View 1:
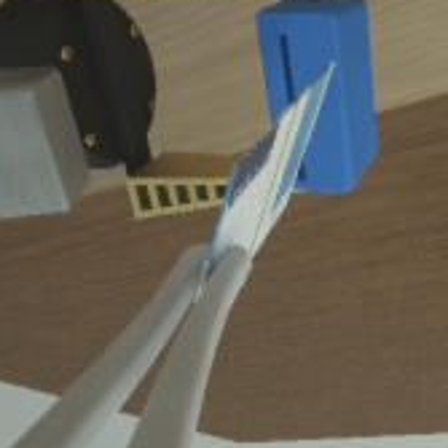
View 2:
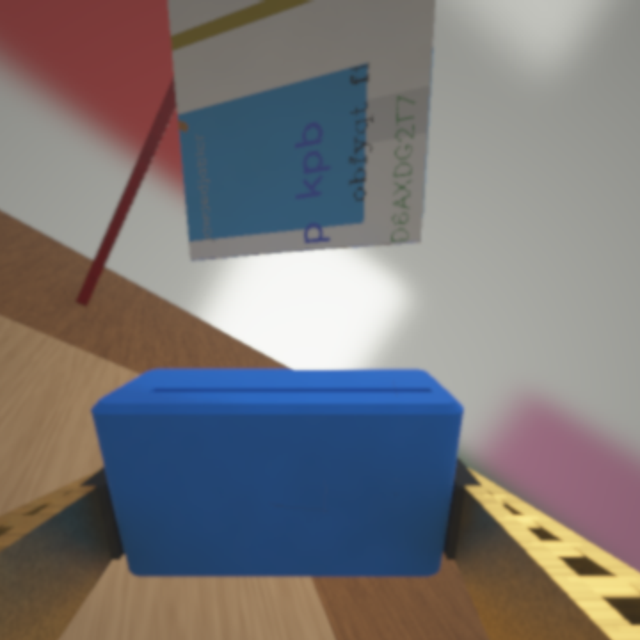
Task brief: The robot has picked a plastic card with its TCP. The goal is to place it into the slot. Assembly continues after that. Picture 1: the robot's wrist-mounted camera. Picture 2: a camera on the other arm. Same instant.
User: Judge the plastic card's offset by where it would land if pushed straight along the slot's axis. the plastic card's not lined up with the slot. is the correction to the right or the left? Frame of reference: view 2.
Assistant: to the left

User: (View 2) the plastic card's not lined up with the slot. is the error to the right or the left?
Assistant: to the right

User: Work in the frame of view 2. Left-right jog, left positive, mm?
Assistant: 0.8 mm

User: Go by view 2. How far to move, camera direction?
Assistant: 15.6 mm toward the camera.

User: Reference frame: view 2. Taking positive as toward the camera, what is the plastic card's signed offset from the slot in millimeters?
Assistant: -15.6 mm

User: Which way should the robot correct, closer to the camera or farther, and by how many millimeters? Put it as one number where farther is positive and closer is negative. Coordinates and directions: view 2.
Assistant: -15.6 mm

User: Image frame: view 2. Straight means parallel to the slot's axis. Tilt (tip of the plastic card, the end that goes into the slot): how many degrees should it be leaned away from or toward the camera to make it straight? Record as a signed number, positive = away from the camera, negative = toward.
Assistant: 7°
